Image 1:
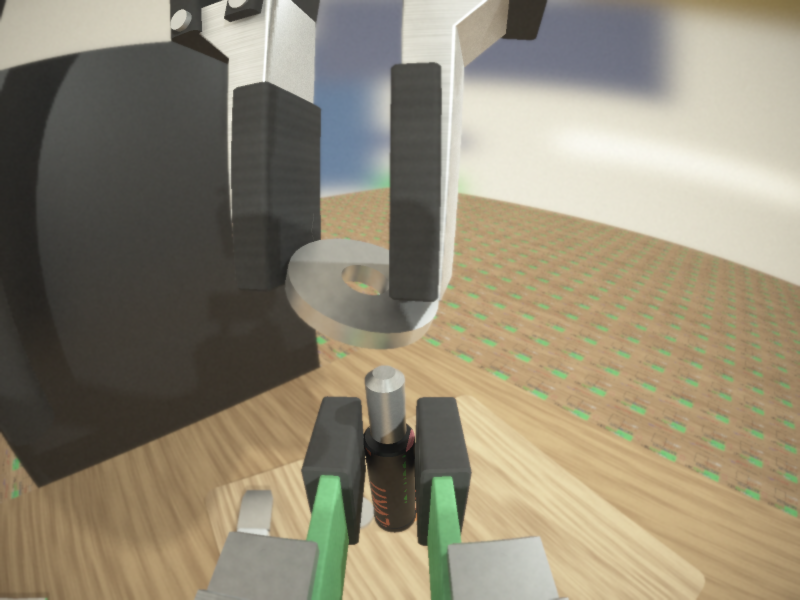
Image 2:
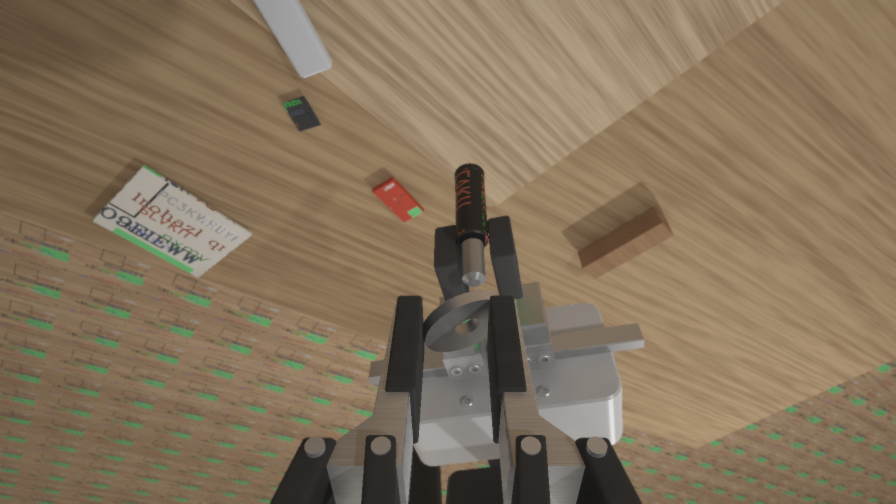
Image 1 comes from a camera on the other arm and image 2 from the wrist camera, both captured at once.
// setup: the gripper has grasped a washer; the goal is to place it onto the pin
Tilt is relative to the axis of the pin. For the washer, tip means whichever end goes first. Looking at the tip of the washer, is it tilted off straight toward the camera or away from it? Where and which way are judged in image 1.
Away
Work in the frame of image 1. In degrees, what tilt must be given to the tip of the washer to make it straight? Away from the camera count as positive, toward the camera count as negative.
-9°
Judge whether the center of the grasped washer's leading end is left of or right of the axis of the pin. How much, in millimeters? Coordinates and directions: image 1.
left, 3.5 mm
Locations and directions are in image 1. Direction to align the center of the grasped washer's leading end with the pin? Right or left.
right
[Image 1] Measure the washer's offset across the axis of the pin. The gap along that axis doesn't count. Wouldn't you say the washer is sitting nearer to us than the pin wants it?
No
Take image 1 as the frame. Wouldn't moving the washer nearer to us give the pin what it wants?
Yes
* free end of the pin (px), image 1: (383, 372)
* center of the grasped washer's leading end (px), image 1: (360, 296)
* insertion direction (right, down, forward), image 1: [0.03, 0.88, 0.48]
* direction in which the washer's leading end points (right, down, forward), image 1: [-0.31, 0.77, 0.55]
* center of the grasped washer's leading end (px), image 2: (462, 317)
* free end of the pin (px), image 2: (474, 283)
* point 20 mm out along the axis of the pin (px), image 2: (476, 331)
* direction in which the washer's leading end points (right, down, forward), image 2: [-0.37, -0.73, 0.57]
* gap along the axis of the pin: 16.0 mm
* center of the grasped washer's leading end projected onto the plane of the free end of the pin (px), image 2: (461, 278)
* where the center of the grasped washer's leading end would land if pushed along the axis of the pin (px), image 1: (366, 362)
